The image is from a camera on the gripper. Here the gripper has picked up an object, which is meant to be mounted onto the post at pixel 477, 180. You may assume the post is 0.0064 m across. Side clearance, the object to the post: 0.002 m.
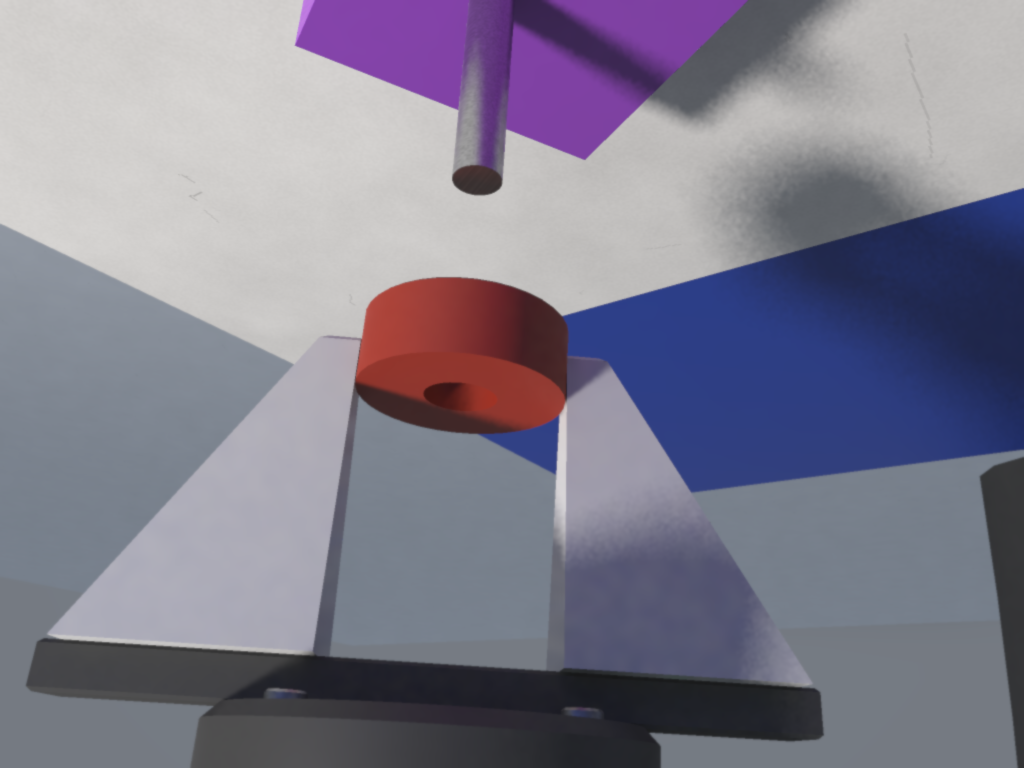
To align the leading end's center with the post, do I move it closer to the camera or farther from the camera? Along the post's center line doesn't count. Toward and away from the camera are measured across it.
closer

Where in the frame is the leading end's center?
[467, 327]

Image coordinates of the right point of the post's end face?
[502, 183]

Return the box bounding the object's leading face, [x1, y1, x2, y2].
[365, 275, 567, 369]

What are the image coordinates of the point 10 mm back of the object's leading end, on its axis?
[460, 390]

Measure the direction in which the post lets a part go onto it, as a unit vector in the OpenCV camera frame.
[0.05, -0.92, 0.39]

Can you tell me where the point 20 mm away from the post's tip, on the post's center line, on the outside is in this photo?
[465, 322]

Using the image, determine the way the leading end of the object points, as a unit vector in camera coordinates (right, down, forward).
[0.07, -0.92, 0.40]

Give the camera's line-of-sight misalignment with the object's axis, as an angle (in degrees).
63°

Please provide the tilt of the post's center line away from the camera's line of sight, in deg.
54°

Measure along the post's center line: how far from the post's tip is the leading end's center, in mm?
9 mm

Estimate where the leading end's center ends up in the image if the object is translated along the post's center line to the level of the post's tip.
[471, 274]
